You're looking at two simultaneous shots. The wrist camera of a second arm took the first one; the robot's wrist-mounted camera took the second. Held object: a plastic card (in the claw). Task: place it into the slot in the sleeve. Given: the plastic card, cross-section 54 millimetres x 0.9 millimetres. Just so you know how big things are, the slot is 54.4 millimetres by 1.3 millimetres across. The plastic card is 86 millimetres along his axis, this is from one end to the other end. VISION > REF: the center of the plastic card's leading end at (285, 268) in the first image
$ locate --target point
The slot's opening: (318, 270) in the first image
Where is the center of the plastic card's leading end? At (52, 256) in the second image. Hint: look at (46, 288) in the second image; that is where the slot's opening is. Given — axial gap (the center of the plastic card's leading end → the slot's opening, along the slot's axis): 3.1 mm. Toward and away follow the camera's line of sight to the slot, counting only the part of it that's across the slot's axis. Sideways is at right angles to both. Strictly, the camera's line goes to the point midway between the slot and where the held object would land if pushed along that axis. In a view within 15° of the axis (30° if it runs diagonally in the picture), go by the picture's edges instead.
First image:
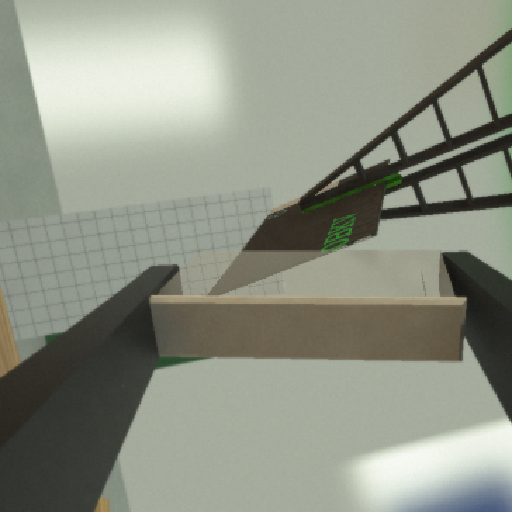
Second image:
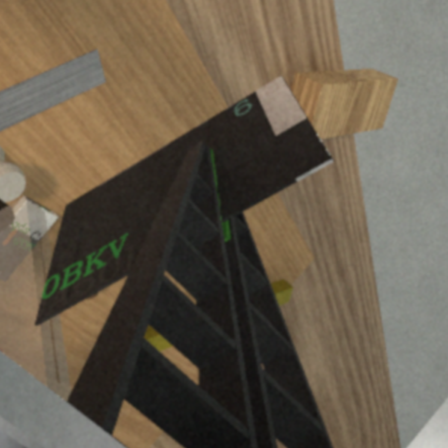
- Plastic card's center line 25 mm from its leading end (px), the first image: (302, 236)
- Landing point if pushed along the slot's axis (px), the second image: (44, 261)
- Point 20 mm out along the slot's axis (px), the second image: (105, 255)
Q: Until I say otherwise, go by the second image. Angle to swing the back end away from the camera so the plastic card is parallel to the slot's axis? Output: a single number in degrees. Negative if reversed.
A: 5.6
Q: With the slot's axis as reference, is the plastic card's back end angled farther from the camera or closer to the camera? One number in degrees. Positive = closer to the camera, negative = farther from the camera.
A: 5.6
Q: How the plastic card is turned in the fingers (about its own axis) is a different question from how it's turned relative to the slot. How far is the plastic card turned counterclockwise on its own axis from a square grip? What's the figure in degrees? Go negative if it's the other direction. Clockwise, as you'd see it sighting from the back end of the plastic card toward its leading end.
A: 0.1
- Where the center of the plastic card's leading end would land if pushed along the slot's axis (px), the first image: (284, 272)
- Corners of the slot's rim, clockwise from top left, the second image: (36, 216), (38, 218), (59, 379), (56, 377)
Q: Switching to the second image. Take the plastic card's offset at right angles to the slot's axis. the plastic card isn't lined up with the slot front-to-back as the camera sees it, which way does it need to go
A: forward, toward the camera
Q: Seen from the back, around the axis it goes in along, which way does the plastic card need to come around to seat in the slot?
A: Counterclockwise
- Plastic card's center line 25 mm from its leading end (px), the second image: (120, 217)
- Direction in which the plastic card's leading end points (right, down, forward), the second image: [-0.84, 0.52, 0.19]
